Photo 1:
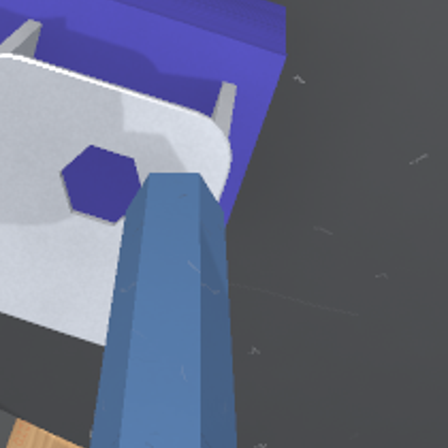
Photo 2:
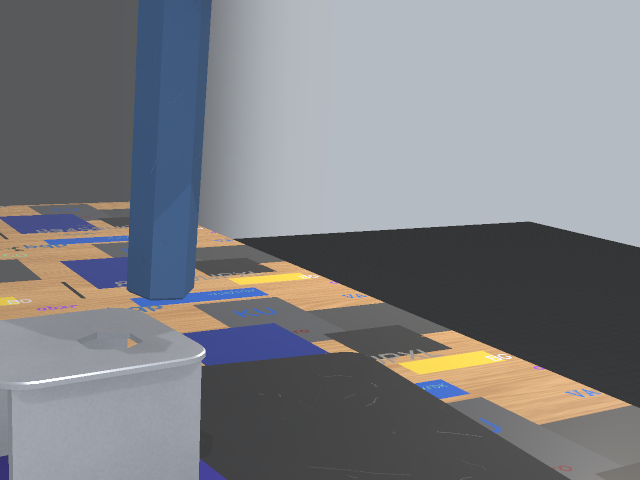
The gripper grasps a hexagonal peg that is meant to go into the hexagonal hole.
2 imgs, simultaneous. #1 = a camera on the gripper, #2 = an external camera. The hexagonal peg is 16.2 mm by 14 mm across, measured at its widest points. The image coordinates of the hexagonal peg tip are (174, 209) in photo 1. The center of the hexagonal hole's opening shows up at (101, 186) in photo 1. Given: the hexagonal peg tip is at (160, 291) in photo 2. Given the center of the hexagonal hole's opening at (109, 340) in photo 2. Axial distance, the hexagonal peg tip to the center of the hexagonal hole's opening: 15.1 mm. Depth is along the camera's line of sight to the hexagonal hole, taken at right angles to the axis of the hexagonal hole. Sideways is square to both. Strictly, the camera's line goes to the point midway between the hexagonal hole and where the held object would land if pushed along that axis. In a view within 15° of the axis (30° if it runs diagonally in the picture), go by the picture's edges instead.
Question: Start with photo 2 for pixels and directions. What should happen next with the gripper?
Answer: Swing the hexagonal peg's tail end 5° further from the camera, pivoting on its leading end. Roll it 17° clockwise, as seen from its tail end. Move the hexagonal peg 12.0 mm to the left and 9.6 mm further from the camera. Then slide it straight in.
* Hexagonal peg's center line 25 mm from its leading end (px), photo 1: (171, 287)
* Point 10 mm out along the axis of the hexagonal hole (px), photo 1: (91, 208)
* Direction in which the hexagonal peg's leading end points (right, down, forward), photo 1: [-0.01, -0.38, 0.92]
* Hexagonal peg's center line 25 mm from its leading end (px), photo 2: (165, 188)
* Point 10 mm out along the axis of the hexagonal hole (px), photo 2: (110, 301)
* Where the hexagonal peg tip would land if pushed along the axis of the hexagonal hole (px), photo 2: (159, 351)
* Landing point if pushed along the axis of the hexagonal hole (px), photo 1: (183, 175)
